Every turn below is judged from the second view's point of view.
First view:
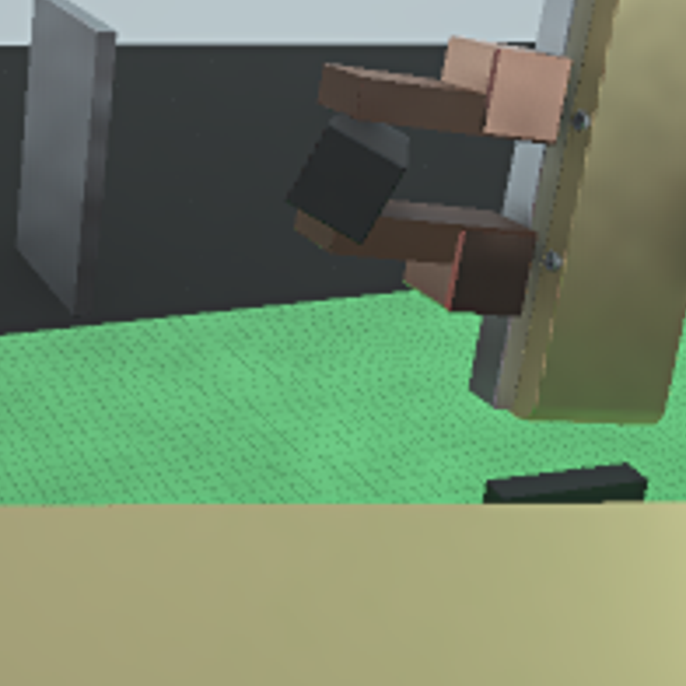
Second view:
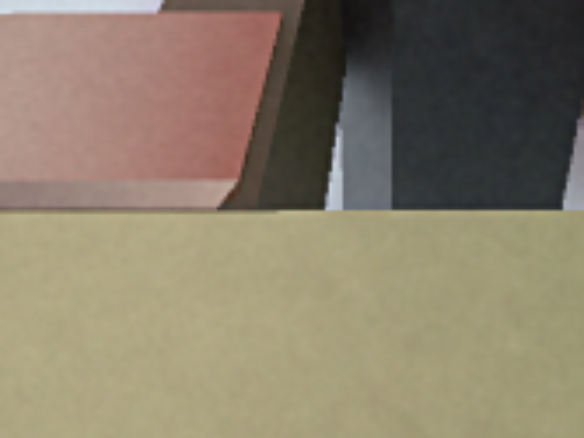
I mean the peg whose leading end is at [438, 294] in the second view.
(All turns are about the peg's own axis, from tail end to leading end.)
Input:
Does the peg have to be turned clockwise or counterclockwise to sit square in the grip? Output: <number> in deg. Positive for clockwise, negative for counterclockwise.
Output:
19
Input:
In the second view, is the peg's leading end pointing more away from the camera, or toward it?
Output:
Away
